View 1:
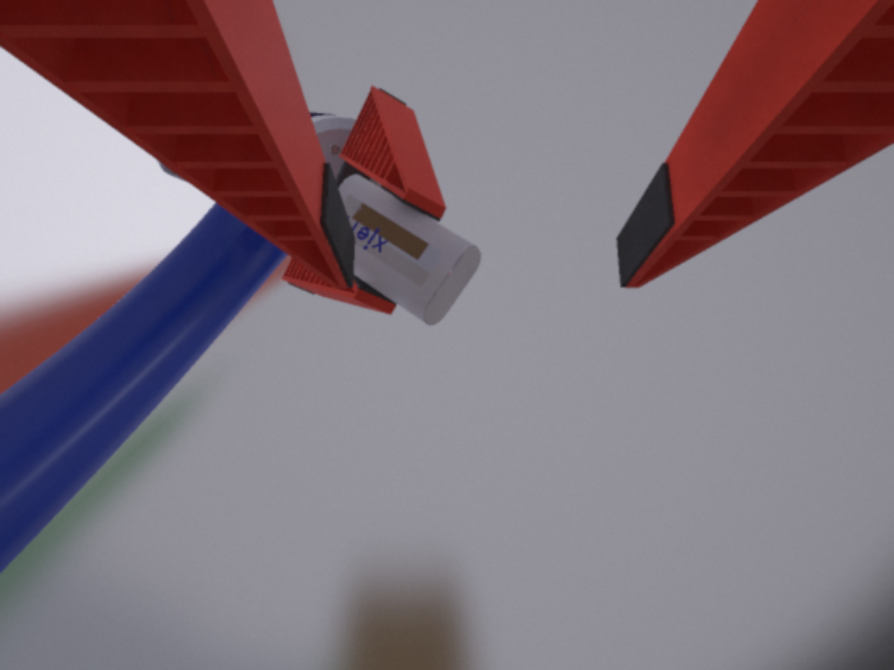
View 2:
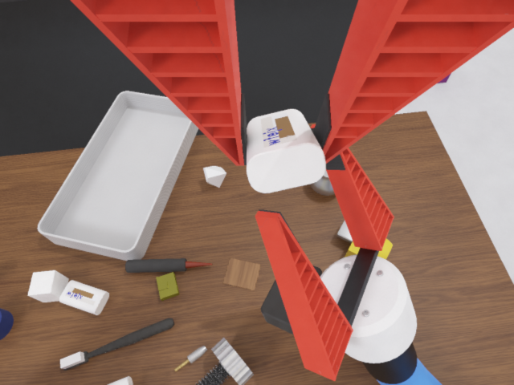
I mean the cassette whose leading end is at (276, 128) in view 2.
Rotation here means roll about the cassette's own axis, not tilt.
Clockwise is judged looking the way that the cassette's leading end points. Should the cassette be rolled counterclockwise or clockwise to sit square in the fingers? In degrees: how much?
13 degrees clockwise
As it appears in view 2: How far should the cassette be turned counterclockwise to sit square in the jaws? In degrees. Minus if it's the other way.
-13
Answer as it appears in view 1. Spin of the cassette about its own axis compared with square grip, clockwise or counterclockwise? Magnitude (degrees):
13 degrees clockwise
